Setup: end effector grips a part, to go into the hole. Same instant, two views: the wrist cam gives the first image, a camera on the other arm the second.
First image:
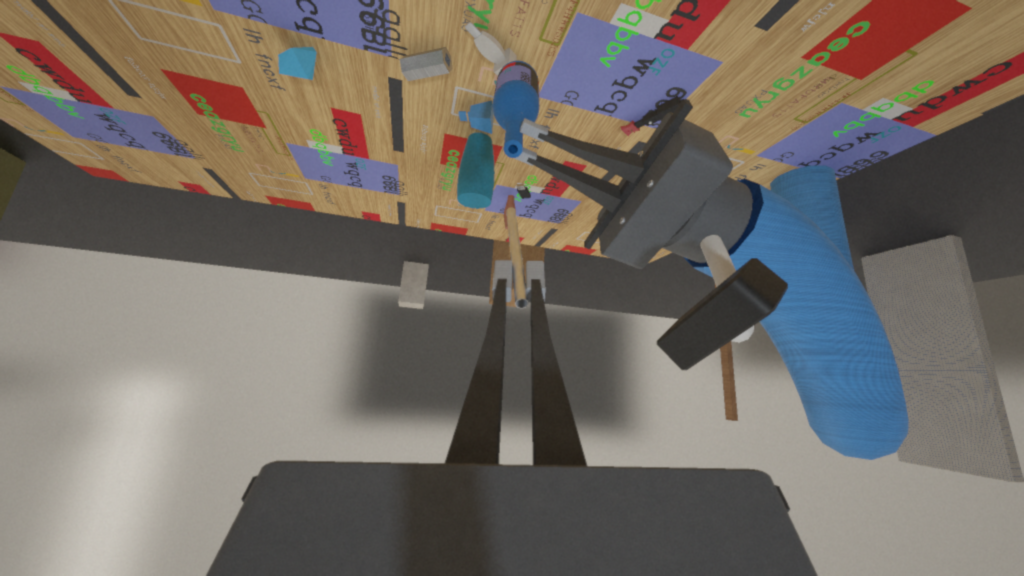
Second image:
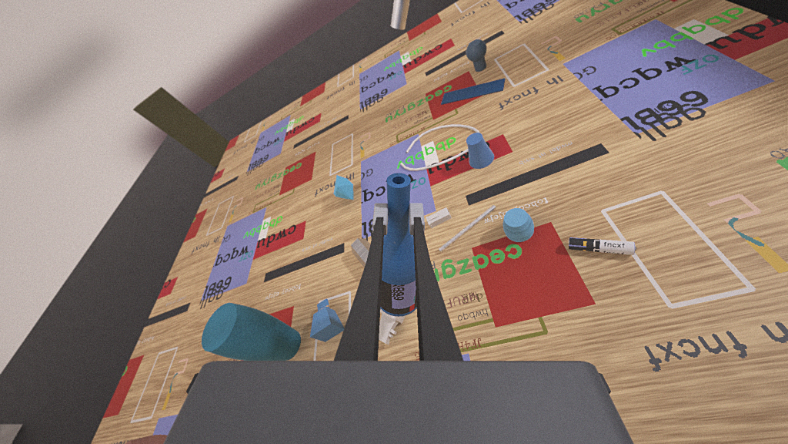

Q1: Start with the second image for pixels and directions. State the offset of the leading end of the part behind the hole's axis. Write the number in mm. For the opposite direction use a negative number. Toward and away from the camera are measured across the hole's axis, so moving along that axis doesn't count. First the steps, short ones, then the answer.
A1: The second image: tip at (397, 27), hole at (398, 180)
The first image: tip at (511, 211), hole at (513, 149)
Let g be the gap along the axis, d the offset away from the second image's camera, and s the offset to the right in the second image
s ≈ -0.3 mm
In the second image it looks 53.2 mm out along the axis: 0.79 g + 0.61 d = 53.2
In the first image it looks 1.3 mm across the axis (right is positive): -0.96 d + 0.29 s = 1.3
Solving: g = 68.5 mm, d = -1.4 mm
Answer: -1.4

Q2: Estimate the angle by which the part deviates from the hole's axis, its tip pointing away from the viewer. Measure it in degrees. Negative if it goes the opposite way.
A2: +2
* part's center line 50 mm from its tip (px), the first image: (517, 264)
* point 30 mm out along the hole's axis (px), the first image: (511, 173)
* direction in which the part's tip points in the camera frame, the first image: [-0.07, -0.62, 0.78]
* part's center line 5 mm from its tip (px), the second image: (400, 9)
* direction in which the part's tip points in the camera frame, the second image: [-0.18, 0.67, 0.72]
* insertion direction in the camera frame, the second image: [0.00, 0.70, 0.71]
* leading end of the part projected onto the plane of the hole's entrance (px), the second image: (398, 181)
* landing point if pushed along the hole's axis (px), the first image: (515, 150)
